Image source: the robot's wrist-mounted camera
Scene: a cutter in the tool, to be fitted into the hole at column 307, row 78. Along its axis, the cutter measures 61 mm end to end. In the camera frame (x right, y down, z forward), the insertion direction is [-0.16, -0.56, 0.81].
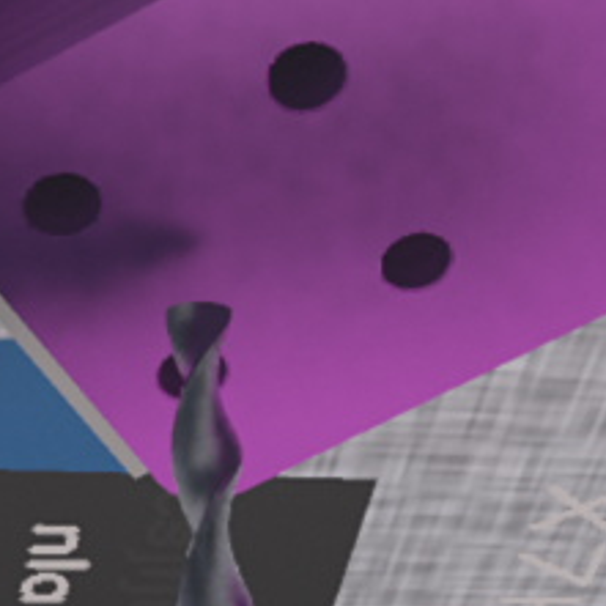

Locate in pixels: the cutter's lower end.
[198, 311]
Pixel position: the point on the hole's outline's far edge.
[315, 110]
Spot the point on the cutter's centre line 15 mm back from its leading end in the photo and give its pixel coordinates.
[208, 473]
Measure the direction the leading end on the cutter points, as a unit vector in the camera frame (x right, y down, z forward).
[-0.06, -0.70, 0.71]
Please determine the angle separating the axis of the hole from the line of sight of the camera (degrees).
33.7 deg
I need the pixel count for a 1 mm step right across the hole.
13.1
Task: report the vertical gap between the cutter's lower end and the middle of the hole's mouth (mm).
7 mm
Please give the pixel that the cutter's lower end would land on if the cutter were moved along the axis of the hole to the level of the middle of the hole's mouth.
[186, 257]
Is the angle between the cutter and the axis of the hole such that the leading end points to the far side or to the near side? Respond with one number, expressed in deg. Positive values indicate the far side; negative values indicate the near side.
-8.1
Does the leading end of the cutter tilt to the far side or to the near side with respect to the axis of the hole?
near side
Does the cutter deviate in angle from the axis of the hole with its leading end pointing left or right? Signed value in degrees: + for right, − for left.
7.6
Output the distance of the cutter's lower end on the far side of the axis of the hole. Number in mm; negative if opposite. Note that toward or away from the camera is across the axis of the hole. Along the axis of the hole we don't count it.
14
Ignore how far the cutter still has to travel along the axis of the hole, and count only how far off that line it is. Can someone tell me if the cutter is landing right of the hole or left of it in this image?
It's landing left of it.
